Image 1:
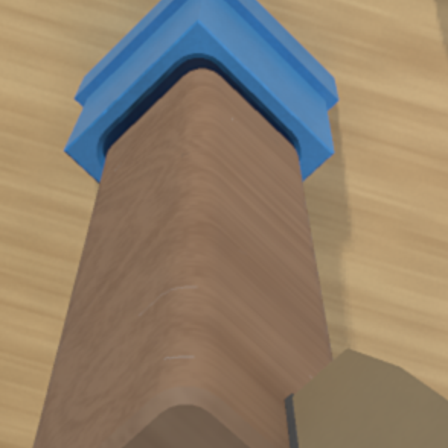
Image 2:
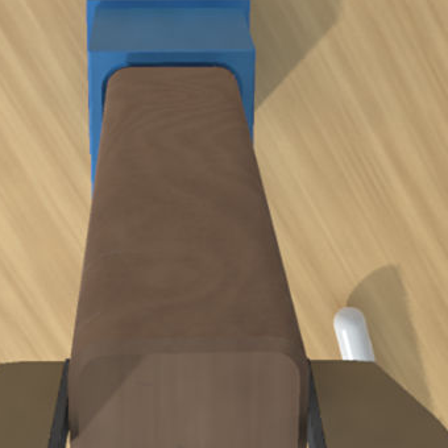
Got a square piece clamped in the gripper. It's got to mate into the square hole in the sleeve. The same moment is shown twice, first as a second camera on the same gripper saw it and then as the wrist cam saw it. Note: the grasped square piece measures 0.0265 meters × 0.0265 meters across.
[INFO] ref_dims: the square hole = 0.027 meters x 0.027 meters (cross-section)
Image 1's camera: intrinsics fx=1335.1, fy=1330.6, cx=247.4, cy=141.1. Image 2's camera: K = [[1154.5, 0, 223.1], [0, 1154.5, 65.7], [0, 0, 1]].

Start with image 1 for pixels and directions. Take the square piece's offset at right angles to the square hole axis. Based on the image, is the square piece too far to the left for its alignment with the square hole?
No

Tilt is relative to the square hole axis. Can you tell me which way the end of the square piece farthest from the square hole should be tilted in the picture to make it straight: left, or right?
Left

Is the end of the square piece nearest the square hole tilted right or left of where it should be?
left

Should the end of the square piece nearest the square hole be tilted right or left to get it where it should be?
right

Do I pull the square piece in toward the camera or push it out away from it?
Pull it in toward the camera, 0.6 mm.

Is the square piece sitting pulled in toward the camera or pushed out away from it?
Pushed out away from the camera, 0.6 mm.

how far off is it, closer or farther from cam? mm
farther, 0.6 mm
